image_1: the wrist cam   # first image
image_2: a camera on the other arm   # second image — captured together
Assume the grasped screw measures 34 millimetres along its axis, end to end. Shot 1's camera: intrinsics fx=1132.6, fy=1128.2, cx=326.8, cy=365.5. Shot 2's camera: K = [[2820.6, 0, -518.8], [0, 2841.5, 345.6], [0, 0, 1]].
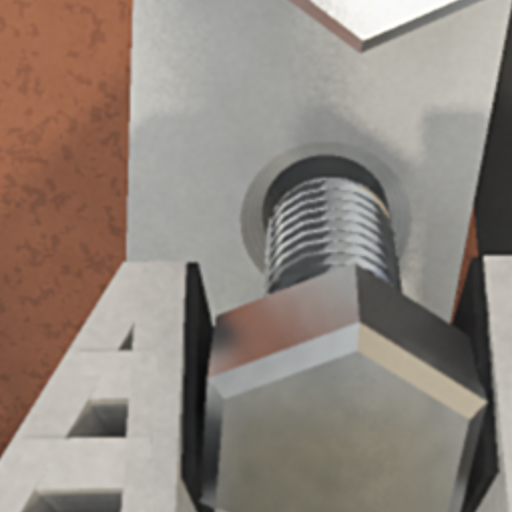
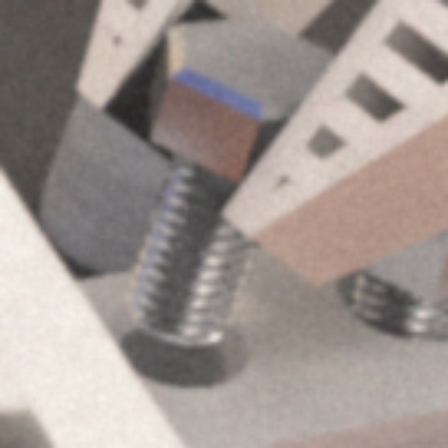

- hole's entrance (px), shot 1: [325, 223]
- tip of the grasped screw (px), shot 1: [330, 232]
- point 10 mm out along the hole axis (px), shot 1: [327, 268]
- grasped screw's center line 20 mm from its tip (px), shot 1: [334, 351]
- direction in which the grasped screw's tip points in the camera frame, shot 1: [-0.02, -0.57, 0.82]
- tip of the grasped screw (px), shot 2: [176, 316]
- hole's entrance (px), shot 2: [176, 343]
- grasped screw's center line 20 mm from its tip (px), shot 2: [224, 168]
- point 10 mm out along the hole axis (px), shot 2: [194, 273]
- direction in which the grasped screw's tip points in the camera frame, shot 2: [-0.12, 0.80, 0.59]
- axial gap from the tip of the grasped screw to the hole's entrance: 3.8 mm
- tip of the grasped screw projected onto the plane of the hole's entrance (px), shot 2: [169, 343]
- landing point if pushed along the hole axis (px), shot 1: [329, 216]
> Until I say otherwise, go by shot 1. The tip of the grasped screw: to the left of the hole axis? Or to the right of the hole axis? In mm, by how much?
0.4 mm right
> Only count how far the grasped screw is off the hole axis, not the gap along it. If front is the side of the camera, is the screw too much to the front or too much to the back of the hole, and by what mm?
Too much to the front, 0.7 mm.
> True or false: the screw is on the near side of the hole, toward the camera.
True
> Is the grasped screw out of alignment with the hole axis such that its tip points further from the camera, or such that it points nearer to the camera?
nearer
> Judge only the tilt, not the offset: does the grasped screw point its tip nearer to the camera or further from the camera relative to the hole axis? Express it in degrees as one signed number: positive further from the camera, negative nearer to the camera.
-4
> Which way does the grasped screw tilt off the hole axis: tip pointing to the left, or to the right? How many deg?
0°
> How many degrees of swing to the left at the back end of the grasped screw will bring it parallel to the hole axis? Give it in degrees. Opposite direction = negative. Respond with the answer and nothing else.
0
